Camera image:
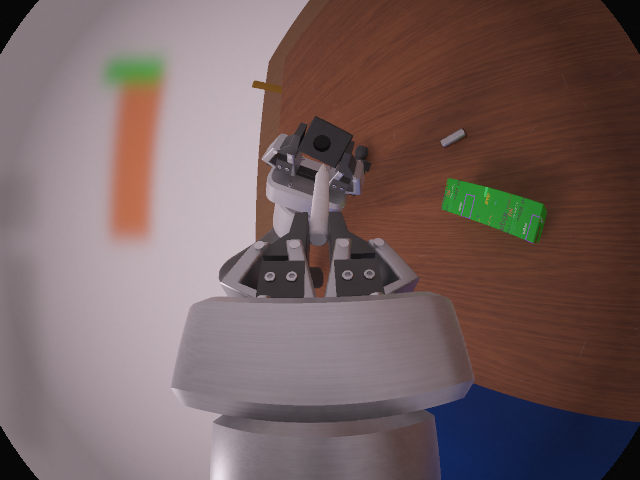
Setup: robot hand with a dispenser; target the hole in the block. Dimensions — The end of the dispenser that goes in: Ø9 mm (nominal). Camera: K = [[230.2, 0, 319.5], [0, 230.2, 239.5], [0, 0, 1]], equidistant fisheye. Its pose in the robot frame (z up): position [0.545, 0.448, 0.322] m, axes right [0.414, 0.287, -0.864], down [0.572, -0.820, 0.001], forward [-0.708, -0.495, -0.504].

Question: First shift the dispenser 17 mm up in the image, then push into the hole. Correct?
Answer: Not yet. Tilt the dispenser's rear end 2° right and 9° up in the image, pivoting on its tip. Then make that move, and push it straight in.
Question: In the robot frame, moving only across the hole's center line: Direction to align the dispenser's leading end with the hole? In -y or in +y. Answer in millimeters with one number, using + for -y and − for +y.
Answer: -16
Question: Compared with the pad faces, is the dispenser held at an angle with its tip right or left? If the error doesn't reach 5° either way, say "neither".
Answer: neither
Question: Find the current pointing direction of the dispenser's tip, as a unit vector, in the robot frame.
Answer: [-0.89, 0.16, -0.42]
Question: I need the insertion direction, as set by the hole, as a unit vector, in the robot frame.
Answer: [-0.90, 0.00, -0.43]
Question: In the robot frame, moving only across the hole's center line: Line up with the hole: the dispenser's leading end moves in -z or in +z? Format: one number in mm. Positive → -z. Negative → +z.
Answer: -5
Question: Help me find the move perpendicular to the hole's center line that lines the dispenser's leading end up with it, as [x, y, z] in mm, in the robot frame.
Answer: [-2.5, 15.8, 5.2]
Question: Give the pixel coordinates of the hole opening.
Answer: (322, 143)
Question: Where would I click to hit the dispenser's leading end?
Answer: (323, 164)
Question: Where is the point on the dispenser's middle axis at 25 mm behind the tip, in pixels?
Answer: (322, 176)
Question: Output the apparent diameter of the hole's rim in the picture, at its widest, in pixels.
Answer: 18
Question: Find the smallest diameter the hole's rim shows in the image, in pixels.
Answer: 17
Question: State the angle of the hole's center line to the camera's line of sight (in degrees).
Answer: 7
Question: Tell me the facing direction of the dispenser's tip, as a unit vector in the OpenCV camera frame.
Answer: [0.04, -0.64, 0.76]
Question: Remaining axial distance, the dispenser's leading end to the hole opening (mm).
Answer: Unclear when looking along the axis: about 3 to 24 mm. A side view would help.
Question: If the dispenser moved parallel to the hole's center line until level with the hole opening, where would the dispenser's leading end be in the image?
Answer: (323, 162)
